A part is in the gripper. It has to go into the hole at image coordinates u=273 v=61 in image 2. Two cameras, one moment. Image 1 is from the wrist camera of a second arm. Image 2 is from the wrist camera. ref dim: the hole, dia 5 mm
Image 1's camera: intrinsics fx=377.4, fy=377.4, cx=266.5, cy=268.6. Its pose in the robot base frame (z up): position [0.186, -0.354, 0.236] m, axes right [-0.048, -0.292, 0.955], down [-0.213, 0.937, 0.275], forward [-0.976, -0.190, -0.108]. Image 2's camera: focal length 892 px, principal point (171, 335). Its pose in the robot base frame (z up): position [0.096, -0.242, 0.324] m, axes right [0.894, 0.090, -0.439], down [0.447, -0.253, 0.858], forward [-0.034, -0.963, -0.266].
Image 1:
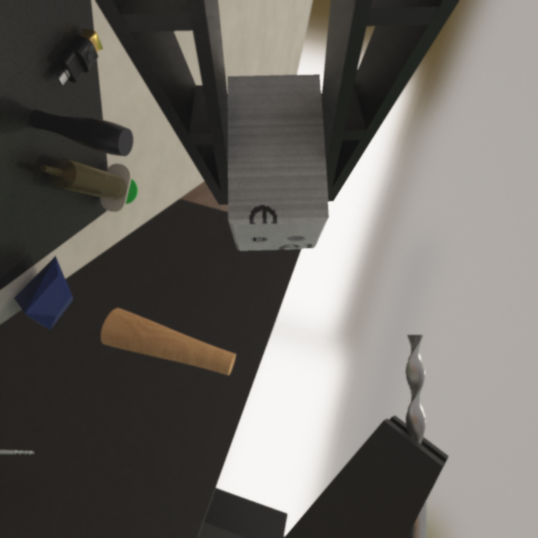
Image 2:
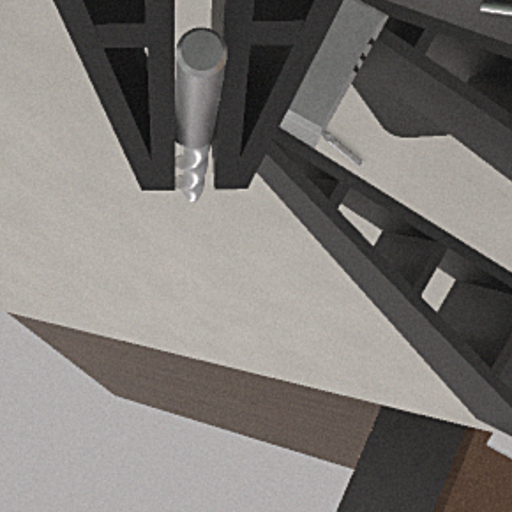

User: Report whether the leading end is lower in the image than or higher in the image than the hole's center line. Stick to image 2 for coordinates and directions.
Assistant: lower
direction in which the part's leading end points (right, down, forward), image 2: [0.00, 0.06, 1.00]
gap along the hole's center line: 27.1 mm
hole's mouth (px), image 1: (295, 239)
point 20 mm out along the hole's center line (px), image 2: (280, 27)
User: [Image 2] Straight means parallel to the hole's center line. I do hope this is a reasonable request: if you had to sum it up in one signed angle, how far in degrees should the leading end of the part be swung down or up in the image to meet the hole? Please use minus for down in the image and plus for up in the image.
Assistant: +5.2°
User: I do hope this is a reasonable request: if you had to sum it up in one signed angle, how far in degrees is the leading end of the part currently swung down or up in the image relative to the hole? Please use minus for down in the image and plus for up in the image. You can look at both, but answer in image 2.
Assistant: -5.2°
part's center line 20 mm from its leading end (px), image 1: (415, 415)
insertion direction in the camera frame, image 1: [-0.03, -0.98, 0.21]
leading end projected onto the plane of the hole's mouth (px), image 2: (193, 207)
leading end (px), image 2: (188, 188)
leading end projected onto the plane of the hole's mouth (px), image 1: (404, 235)
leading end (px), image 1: (415, 334)
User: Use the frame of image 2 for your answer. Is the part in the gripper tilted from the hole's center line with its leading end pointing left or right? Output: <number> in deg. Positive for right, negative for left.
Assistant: -3.2
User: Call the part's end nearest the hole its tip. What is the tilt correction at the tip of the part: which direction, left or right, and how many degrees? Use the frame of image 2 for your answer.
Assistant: Right, 3.2°
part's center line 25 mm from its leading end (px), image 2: (192, 144)
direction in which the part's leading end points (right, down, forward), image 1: [0.08, -0.97, 0.22]
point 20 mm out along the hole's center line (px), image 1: (298, 311)
